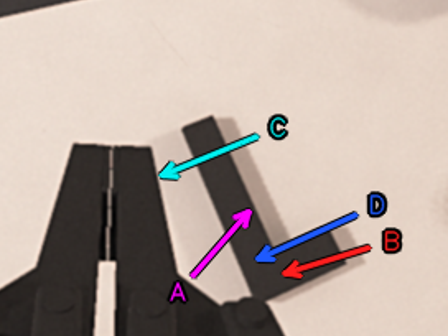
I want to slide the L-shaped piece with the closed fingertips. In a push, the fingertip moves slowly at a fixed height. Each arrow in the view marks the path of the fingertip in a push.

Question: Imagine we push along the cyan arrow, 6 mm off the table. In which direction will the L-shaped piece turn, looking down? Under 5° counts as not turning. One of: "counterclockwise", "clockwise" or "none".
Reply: counterclockwise

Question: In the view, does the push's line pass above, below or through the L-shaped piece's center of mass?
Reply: Above it

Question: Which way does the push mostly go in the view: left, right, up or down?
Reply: left
